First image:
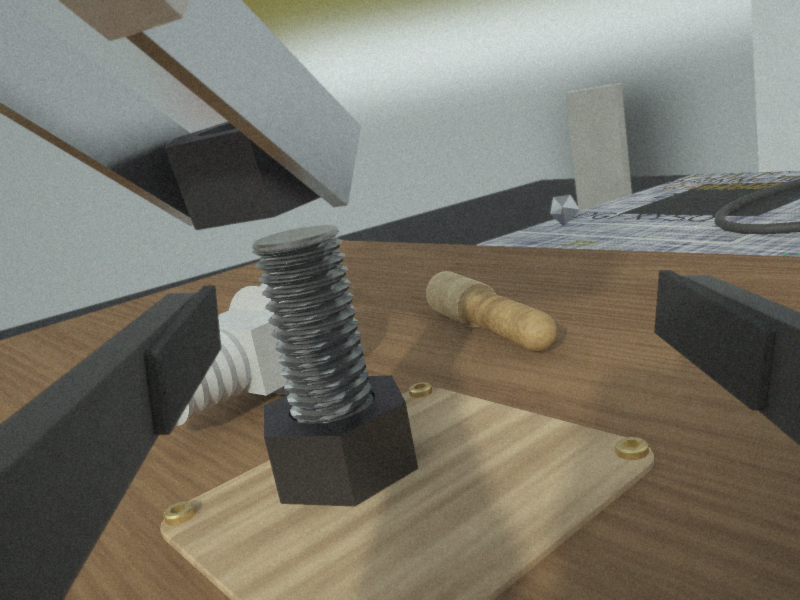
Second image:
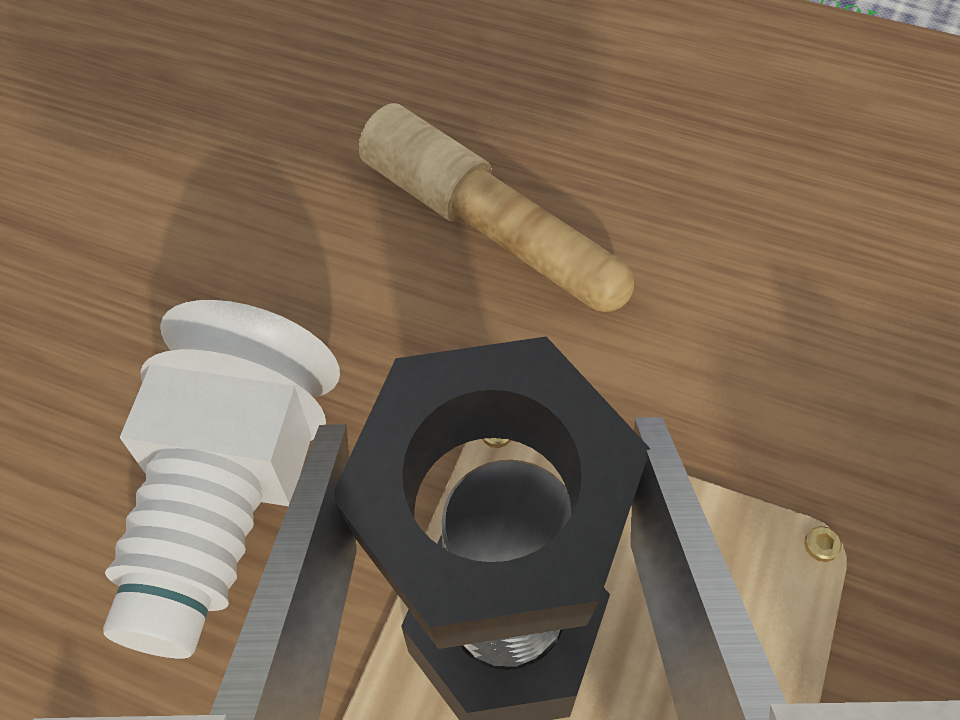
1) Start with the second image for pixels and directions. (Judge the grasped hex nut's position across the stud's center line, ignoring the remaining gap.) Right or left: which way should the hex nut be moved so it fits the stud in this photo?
right
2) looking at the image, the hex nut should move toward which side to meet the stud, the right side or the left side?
the right side
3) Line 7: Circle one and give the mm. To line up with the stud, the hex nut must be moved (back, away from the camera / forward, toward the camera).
Back, away from the camera, 2 mm
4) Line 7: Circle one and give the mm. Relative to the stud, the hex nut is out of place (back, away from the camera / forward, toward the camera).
Forward, toward the camera, 2 mm
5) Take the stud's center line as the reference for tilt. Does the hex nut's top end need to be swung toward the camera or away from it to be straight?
The top end needs to be swung away from the camera.
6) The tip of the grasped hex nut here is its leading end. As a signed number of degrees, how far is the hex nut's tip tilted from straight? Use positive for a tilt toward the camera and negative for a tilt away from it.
-8°
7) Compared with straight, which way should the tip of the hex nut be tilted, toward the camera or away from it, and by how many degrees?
Toward the camera, 8°
